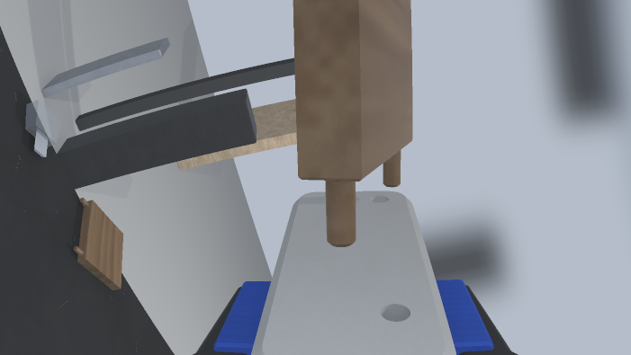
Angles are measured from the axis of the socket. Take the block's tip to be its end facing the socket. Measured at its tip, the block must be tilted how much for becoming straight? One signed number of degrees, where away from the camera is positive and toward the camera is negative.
+10°
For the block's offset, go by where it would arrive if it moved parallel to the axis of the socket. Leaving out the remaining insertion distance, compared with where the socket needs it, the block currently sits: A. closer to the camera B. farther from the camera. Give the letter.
B
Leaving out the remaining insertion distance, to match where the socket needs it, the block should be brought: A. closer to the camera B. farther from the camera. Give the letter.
A
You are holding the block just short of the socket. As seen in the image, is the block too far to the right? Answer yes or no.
No
